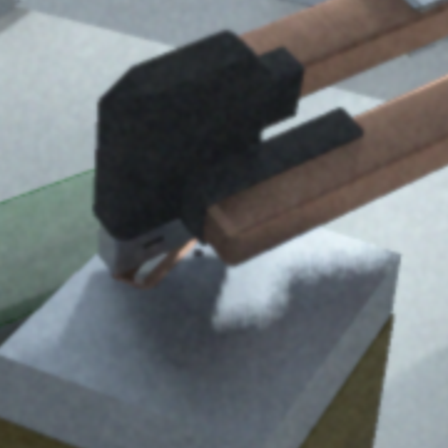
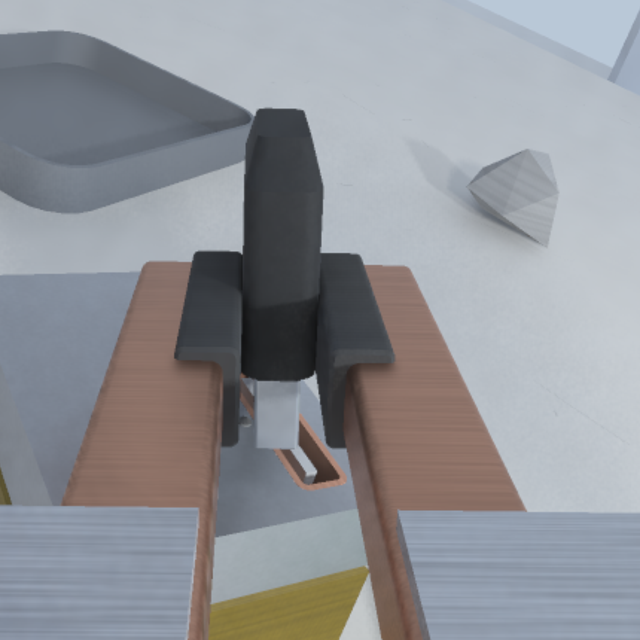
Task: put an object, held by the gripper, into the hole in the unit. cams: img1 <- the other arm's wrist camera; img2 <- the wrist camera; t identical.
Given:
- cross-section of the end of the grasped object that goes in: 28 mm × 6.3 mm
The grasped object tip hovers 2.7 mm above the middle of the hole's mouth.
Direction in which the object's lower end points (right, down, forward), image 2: [-0.03, 0.95, 0.32]
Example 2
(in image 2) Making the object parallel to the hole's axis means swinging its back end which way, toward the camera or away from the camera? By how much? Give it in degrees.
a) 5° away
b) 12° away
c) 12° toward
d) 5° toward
d
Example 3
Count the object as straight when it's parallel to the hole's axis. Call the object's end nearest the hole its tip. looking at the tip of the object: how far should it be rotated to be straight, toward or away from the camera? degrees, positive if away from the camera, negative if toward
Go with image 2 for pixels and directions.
+5°
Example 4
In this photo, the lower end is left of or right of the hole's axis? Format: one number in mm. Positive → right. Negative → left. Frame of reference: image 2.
-2
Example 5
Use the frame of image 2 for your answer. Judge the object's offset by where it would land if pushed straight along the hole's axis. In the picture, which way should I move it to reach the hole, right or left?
right
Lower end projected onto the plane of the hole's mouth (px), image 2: (269, 413)
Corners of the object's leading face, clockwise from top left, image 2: (253, 359), (290, 360), (298, 450), (253, 449)
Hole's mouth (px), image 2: (278, 418)
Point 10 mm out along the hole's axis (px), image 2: (296, 367)
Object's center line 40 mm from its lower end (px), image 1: (187, 78)
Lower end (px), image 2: (273, 400)
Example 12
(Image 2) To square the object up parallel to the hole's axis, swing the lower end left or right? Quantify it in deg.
Left, 15°
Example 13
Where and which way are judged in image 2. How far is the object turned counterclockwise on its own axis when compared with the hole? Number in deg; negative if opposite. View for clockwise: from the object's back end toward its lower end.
-28
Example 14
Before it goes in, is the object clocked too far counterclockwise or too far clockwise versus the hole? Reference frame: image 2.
clockwise
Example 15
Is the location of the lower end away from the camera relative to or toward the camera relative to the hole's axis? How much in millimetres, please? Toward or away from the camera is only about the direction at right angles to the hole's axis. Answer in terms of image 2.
0 mm
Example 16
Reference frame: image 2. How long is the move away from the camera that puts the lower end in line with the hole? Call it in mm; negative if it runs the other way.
0
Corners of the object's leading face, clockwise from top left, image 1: (96, 254), (224, 196), (243, 218), (114, 277)
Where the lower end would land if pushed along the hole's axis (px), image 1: (170, 248)
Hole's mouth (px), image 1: (168, 243)
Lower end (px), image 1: (170, 236)
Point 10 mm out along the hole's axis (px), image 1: (170, 197)
